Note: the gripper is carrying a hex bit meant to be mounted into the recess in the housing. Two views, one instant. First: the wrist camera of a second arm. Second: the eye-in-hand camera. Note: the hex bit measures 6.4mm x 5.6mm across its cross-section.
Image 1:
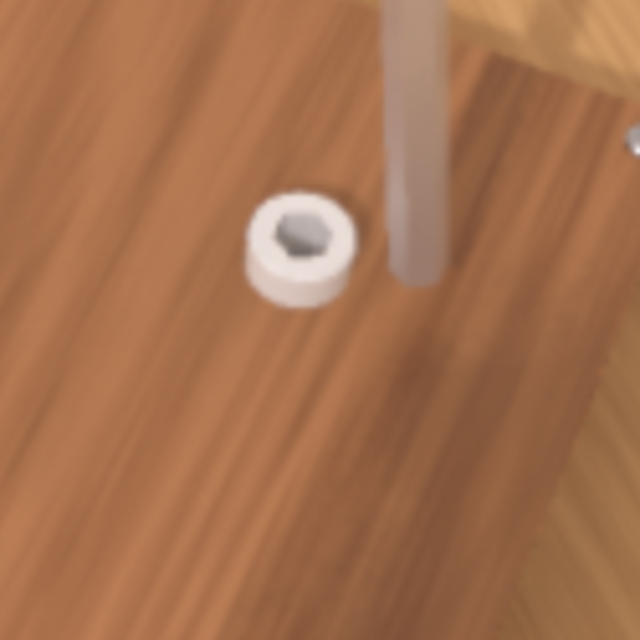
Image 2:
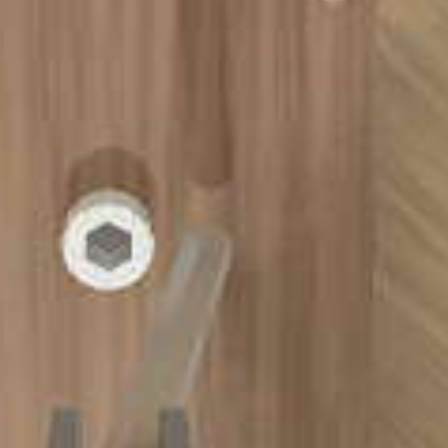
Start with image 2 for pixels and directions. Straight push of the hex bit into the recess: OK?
No. Swing the hex bit's rear end 9.4° to the right, pivoting on its tip. Move the hex bit 13.2 mm to the left. Then slide it straight in.
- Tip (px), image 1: (418, 268)
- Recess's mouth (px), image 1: (303, 234)
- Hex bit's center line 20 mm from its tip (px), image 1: (416, 151)
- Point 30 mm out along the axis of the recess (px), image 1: (335, 67)
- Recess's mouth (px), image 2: (108, 246)
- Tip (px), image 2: (209, 244)
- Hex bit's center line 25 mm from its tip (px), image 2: (185, 312)
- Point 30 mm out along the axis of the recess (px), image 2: (107, 328)
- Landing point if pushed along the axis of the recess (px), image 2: (209, 241)
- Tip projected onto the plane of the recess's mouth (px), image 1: (416, 275)
